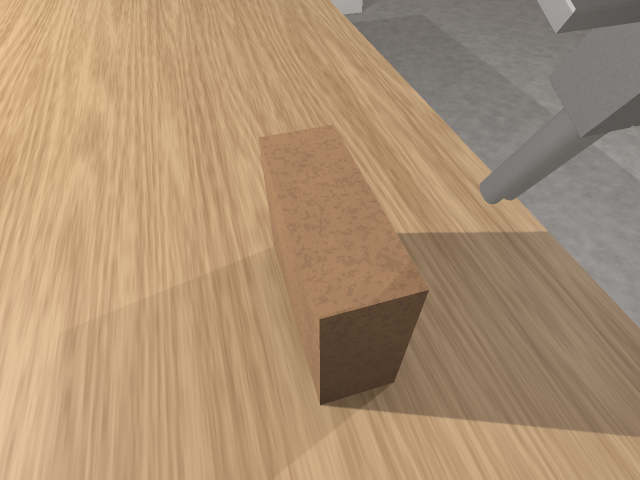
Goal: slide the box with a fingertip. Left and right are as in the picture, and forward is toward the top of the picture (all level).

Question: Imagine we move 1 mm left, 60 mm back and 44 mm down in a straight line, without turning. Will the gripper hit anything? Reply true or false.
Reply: false
